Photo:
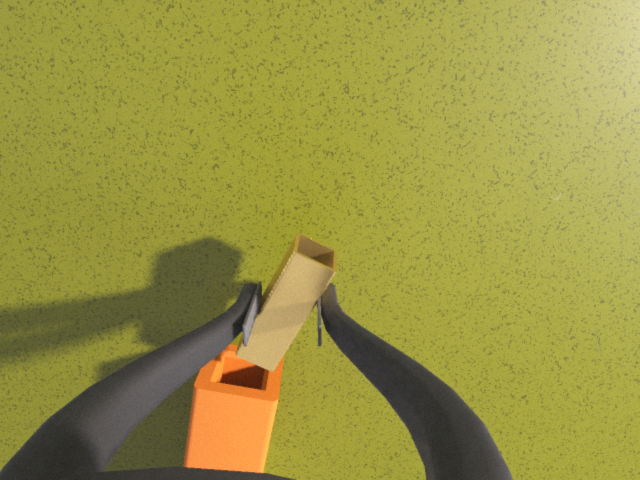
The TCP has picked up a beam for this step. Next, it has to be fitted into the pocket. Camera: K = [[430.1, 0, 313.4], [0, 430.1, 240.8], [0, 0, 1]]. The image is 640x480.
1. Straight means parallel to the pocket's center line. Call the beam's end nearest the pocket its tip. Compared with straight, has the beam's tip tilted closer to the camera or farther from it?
Farther from the camera.
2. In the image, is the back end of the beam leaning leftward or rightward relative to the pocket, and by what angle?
Rightward, 16°
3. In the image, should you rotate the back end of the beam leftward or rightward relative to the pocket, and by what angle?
Leftward, 16°
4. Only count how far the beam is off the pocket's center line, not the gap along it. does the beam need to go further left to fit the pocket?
yes
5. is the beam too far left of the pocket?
no
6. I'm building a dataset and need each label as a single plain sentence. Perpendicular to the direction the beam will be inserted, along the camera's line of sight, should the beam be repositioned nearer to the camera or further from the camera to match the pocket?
It should be repositioned further from the camera.
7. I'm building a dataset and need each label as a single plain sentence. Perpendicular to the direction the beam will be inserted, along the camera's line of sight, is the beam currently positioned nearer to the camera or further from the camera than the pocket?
It is positioned nearer to the camera.
